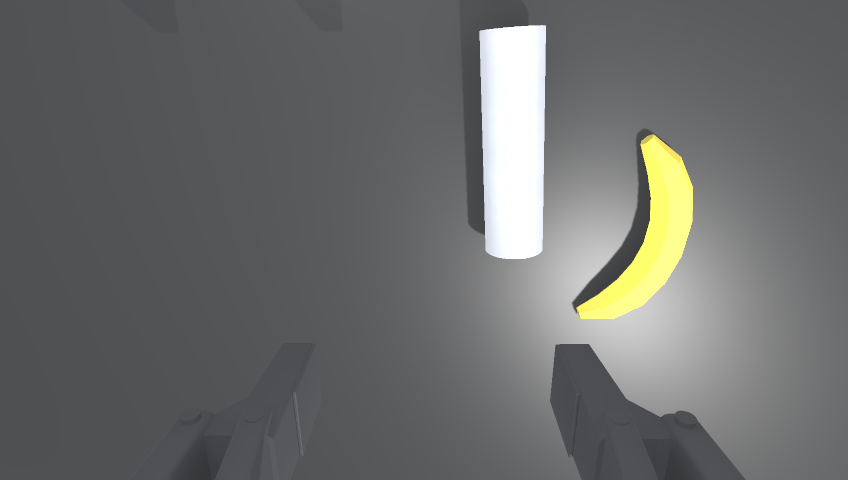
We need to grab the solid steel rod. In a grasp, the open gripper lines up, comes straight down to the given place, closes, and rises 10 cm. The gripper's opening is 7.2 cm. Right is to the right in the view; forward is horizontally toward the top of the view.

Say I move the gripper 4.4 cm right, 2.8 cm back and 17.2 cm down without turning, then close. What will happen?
It swings in the fingers, since they grip too far from its center of mass.
